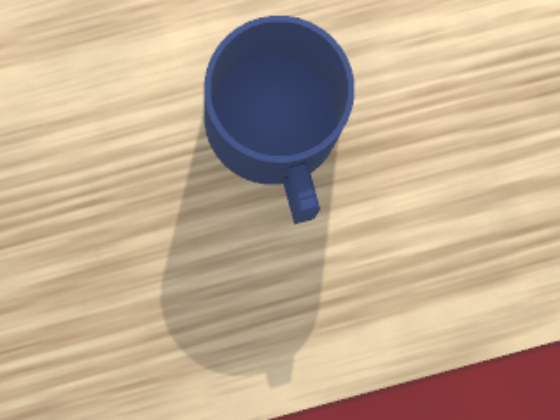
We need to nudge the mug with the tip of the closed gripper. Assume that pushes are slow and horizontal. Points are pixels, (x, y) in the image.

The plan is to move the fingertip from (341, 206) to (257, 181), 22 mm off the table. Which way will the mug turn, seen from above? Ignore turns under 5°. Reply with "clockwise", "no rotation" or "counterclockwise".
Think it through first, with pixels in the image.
In the image, it goes mostly left.
The center of mass is at (277, 115). Projected to the push's height, it's at (276, 119).
The push's line passes below the center of mass.
Pushing left, below the center of mass, turns it clockwise.
Answer: clockwise
